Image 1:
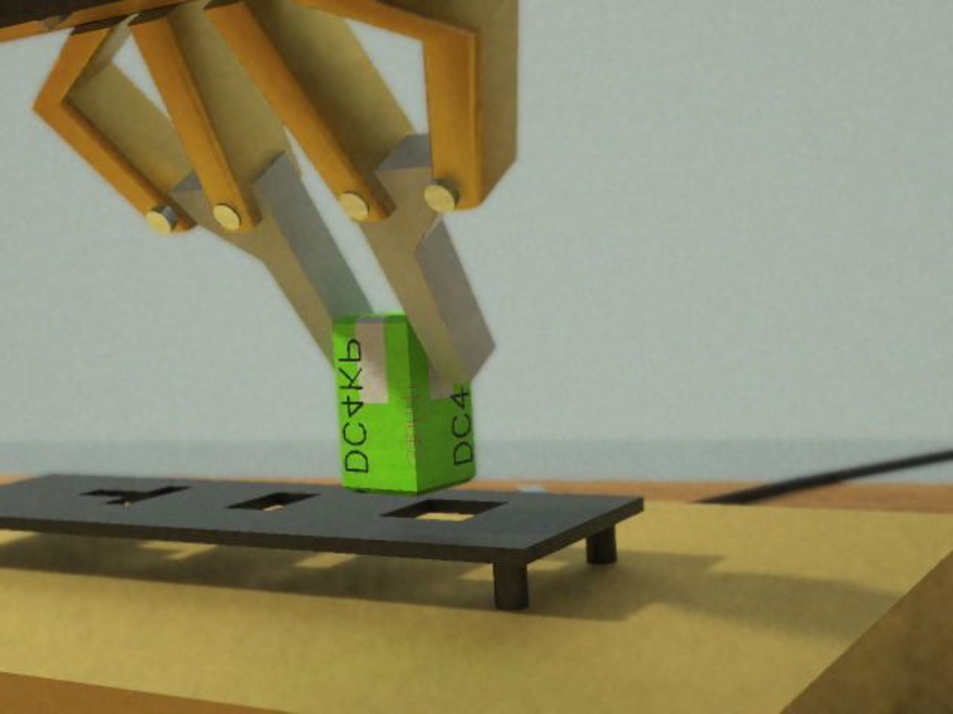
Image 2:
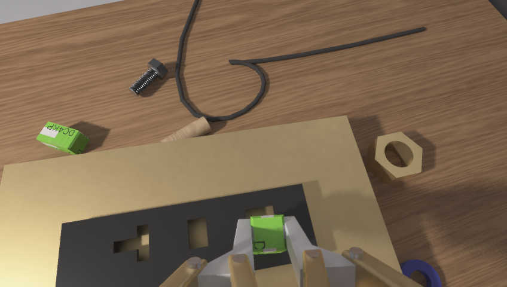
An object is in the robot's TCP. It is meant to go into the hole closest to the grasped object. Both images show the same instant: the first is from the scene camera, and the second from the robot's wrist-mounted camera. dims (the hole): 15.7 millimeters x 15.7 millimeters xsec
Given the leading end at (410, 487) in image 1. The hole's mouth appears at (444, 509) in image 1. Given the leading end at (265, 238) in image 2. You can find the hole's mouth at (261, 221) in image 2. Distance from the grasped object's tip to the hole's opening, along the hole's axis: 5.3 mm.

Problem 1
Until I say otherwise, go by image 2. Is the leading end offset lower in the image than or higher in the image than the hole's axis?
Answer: lower

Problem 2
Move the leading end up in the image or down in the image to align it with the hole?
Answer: up

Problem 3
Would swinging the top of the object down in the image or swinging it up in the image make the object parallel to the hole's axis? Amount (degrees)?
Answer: 0 deg

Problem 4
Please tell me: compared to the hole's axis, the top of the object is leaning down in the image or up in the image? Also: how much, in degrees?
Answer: 0 deg
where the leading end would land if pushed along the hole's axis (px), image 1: (412, 520)
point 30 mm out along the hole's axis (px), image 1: (432, 326)

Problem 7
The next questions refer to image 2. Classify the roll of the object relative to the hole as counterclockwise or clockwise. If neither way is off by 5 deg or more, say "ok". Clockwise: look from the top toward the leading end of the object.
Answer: clockwise

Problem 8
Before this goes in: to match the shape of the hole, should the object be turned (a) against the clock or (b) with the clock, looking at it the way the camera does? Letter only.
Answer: a
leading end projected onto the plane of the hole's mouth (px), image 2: (264, 239)
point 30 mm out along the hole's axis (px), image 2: (264, 211)
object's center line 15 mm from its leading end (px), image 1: (404, 392)

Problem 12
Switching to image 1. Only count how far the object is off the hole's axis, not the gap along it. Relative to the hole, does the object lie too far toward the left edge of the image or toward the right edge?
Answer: It lies too far toward the left edge.

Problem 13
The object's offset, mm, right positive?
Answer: -5.1 mm
